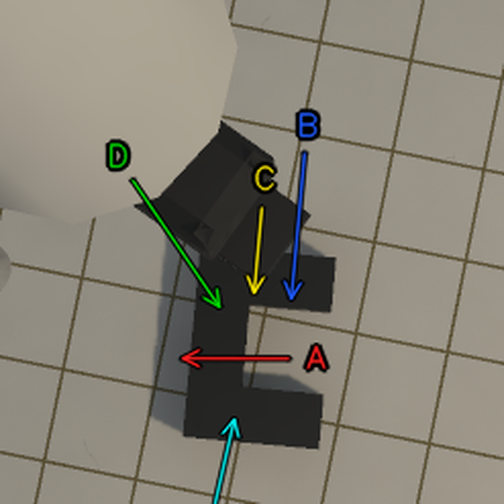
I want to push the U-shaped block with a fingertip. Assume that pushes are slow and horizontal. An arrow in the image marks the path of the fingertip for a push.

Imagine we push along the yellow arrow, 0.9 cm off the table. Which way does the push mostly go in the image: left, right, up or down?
down

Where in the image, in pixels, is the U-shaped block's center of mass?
[250, 346]

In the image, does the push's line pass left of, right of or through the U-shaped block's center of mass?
Through it

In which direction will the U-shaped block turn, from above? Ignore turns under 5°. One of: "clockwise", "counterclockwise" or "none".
none
